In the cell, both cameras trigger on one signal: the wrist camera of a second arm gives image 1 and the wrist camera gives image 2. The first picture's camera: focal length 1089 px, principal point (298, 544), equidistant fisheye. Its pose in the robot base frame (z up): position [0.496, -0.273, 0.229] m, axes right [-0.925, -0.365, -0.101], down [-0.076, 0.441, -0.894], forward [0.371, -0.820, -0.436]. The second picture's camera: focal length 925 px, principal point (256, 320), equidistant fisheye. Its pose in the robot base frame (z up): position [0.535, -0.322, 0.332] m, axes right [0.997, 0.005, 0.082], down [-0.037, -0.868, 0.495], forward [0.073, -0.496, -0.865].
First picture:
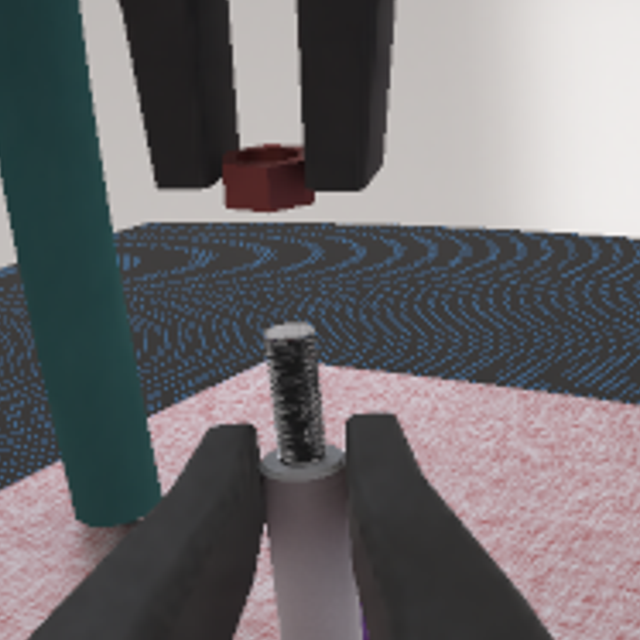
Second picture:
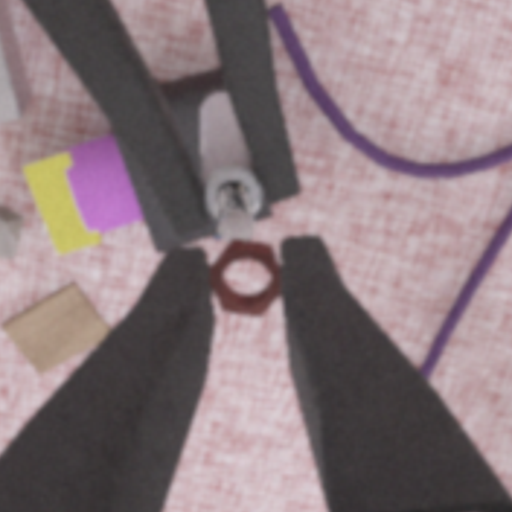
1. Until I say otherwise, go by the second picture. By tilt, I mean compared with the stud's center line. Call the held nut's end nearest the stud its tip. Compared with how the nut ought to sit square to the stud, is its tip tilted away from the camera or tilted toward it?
Away from the camera

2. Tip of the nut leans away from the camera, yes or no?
Yes

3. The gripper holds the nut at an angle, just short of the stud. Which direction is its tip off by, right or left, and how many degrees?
Right, 4 degrees

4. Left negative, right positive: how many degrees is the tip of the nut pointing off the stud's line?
4°

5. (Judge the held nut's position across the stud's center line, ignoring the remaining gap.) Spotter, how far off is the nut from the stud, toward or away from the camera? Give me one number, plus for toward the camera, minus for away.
-0.8 mm

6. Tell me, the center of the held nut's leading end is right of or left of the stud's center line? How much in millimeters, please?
0.8 mm right
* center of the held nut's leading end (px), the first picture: (270, 199)
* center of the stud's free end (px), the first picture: (289, 330)
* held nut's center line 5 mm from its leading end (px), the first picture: (267, 155)
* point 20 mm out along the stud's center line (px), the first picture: (270, 155)
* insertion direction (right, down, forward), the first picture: [0.10, 0.88, 0.47]
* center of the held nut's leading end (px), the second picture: (247, 271)
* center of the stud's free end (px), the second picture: (236, 228)
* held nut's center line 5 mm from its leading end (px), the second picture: (246, 283)
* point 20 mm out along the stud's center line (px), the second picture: (243, 282)
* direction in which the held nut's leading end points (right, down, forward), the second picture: [0.02, -0.39, 0.92]
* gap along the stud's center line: 14.9 mm
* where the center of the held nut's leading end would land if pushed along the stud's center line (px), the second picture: (242, 232)
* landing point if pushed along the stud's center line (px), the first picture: (284, 328)
